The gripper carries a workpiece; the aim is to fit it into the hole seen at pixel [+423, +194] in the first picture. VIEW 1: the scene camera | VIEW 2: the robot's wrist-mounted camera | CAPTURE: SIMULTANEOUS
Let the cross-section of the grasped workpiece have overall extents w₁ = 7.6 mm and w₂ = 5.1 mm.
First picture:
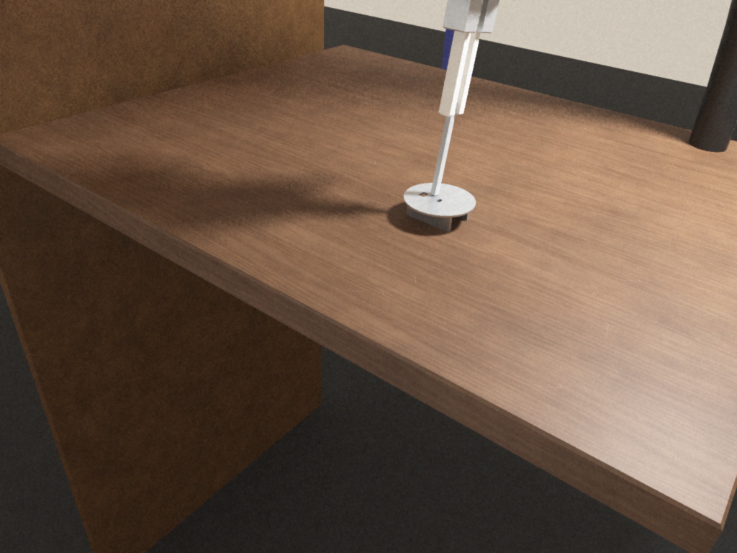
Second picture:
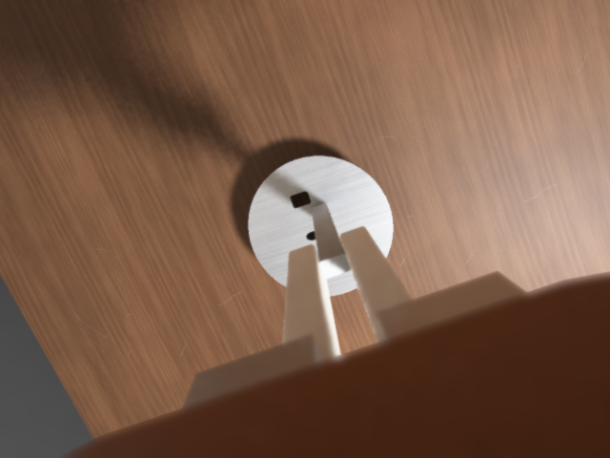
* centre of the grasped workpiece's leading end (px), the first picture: (434, 193)
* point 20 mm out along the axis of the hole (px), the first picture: (425, 174)
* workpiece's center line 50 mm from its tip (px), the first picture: (445, 141)
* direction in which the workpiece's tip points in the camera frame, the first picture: [-0.14, 0.88, 0.45]
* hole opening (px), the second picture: (300, 199)
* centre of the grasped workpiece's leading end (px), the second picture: (320, 210)
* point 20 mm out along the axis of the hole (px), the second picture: (293, 209)
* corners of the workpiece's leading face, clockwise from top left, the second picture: (310, 208), (326, 202), (330, 213), (314, 218)
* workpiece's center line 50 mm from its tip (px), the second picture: (327, 237)
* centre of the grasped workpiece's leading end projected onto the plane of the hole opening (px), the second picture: (320, 210)
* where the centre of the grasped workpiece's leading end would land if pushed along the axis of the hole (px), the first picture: (434, 194)

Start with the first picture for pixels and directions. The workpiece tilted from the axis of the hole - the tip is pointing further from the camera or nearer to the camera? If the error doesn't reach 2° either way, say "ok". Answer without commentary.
nearer

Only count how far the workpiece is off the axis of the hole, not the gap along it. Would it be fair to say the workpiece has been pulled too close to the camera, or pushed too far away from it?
pushed

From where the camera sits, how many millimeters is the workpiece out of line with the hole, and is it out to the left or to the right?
10 mm, to the right

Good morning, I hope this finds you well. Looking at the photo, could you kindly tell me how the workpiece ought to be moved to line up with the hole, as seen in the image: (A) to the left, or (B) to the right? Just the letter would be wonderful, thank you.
A

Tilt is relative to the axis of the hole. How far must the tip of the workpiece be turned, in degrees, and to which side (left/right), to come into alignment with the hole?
5 degrees, right

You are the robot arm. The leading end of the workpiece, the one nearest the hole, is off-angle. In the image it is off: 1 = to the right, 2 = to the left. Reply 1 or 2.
2

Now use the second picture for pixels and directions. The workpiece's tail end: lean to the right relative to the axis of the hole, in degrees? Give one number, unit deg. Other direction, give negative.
8

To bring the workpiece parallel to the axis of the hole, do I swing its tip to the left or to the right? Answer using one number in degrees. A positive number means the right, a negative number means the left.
8

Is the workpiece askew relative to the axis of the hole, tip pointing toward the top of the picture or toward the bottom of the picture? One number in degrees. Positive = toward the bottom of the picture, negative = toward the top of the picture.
3

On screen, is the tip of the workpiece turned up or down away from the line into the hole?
down
